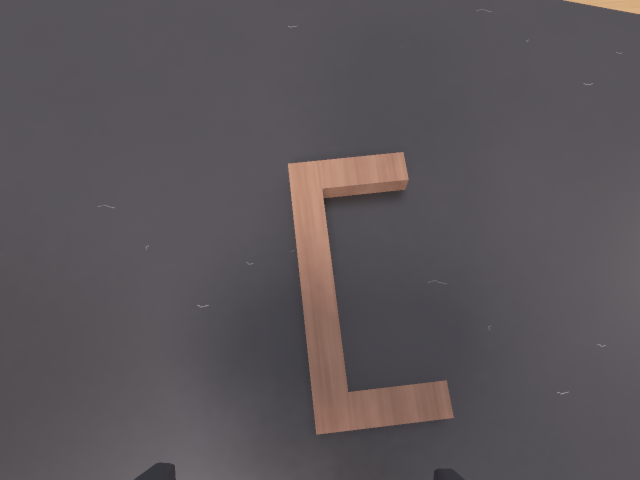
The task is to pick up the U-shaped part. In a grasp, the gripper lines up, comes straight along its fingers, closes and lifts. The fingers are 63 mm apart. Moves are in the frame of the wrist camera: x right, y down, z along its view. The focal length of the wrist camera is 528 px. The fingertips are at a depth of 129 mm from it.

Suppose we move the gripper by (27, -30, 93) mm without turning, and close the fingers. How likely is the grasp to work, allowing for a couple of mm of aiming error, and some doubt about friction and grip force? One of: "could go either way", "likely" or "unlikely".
could go either way

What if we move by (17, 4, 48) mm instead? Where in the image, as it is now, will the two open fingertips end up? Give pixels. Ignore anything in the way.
(265, 424) and (454, 428)

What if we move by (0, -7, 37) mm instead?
(207, 400) and (407, 404)

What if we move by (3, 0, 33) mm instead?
(213, 427) and (418, 431)

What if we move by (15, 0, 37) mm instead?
(253, 423) and (454, 427)
